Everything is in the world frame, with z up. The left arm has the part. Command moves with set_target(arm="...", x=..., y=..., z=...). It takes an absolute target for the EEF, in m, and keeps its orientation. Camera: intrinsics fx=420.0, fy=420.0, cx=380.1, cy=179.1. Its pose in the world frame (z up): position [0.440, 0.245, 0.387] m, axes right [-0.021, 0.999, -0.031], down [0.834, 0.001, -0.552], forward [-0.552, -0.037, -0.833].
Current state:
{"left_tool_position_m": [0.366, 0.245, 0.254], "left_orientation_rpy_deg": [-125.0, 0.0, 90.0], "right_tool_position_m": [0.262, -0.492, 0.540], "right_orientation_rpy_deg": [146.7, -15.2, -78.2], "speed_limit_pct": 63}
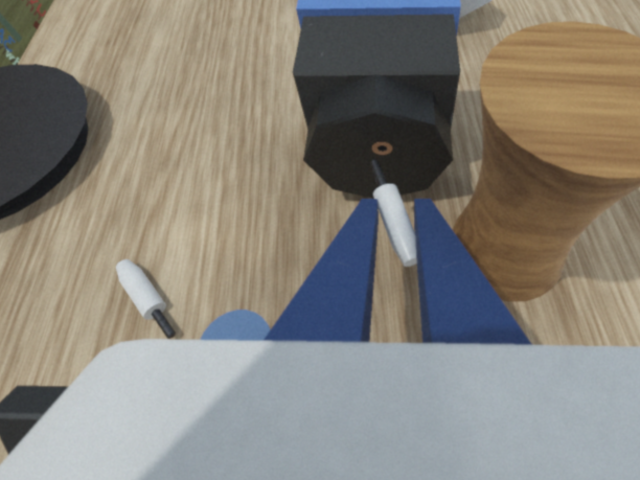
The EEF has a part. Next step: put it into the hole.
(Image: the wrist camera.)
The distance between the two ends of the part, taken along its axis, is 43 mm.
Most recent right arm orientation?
[146.7, -15.2, -78.2]
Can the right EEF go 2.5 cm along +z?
set_target(arm="right", x=0.262, y=-0.492, z=0.565)
